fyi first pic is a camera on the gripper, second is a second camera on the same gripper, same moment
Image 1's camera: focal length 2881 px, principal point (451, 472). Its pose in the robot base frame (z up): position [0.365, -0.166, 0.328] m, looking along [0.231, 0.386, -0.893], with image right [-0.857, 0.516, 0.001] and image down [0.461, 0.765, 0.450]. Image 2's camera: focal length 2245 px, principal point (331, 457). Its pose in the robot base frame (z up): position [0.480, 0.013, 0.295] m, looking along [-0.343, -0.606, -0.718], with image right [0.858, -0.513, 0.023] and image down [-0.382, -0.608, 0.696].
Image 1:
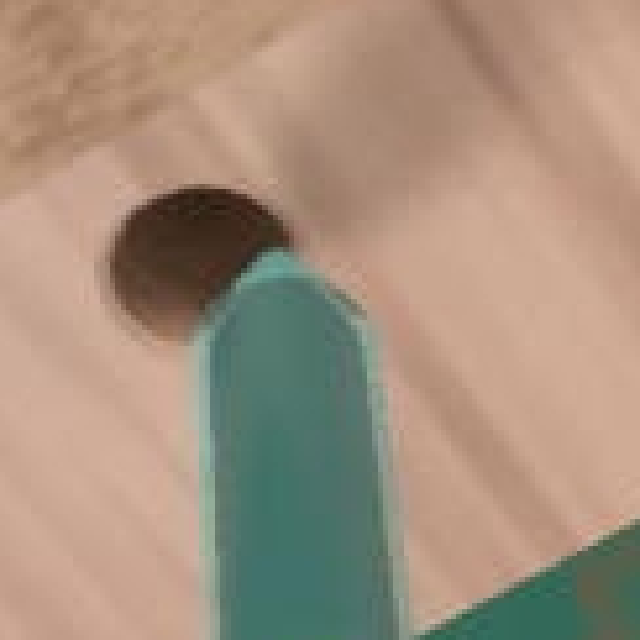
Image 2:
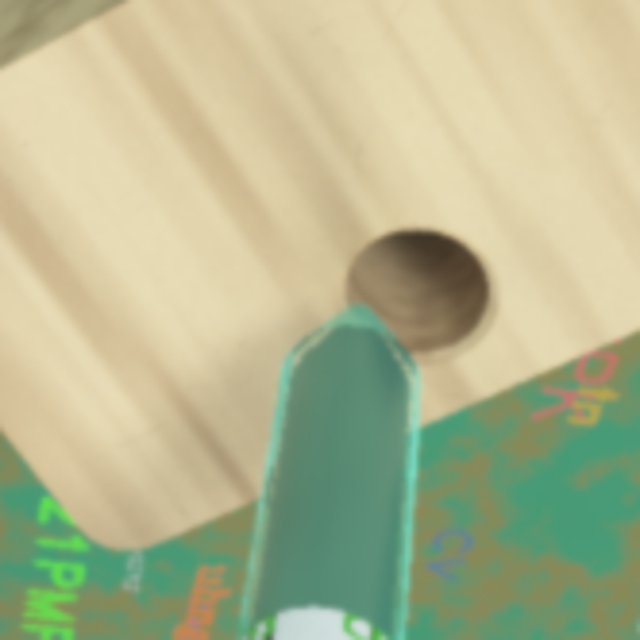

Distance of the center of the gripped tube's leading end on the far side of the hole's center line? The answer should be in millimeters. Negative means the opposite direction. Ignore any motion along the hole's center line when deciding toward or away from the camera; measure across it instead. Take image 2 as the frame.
2
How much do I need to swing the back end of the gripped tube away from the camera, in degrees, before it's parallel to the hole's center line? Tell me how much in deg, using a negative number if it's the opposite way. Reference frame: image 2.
0
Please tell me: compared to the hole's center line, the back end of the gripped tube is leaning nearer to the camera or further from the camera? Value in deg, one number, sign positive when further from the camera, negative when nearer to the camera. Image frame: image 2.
0
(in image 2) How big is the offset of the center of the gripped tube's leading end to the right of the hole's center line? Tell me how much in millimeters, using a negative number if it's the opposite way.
-5
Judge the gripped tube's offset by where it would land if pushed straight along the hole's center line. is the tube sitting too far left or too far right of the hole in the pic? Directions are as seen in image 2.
too far left
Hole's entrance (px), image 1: (203, 274)
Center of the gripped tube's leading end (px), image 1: (278, 268)
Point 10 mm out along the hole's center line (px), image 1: (207, 350)
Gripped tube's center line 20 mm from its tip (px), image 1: (292, 428)
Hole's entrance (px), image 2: (416, 297)
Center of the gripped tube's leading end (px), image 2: (358, 318)
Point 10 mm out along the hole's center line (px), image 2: (412, 355)
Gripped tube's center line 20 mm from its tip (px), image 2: (343, 442)
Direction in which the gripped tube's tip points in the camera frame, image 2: [0.07, -0.57, 0.82]
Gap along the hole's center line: 2 mm
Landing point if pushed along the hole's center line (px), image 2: (359, 307)
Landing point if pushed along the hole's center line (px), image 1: (277, 254)
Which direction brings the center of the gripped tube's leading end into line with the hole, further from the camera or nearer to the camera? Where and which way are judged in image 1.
Further
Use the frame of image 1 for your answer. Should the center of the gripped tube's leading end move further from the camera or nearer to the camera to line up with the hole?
Further
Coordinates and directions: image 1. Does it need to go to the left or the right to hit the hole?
left
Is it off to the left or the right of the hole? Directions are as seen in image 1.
right
